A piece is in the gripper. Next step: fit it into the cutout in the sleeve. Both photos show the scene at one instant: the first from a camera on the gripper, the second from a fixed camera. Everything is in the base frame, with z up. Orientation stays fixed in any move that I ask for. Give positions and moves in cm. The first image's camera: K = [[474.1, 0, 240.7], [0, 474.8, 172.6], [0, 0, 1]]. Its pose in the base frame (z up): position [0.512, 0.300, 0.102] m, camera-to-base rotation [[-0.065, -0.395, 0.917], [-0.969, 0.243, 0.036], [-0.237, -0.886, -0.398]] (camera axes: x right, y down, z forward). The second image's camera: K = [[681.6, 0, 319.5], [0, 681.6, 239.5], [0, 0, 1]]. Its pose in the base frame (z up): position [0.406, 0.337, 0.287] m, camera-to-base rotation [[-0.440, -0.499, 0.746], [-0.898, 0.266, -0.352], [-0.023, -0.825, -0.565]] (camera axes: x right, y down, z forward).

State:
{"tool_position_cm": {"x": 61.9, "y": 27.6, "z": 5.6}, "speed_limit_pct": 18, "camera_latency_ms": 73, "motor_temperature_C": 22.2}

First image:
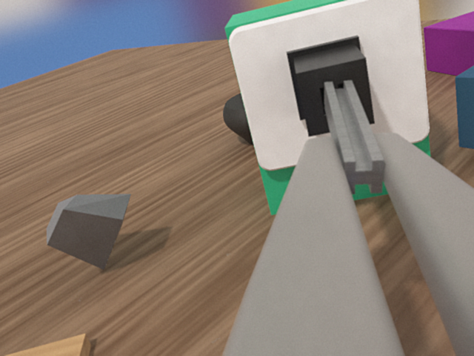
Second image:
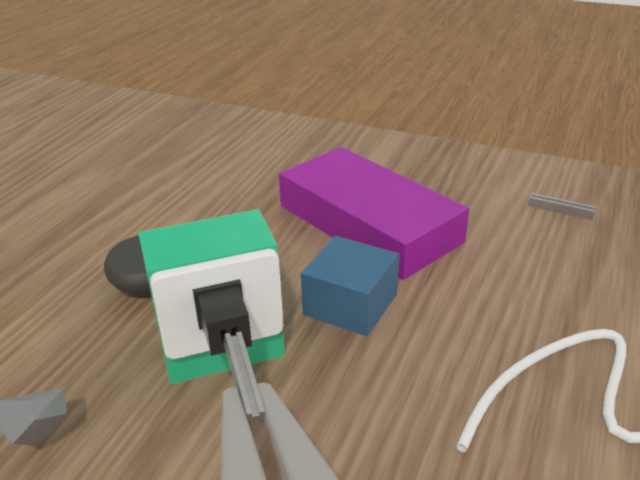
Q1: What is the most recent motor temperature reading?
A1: 22.2 C
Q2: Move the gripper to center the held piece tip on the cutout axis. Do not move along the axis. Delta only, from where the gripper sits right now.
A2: {"x": 0.0, "y": 0.0, "z": -0.3}
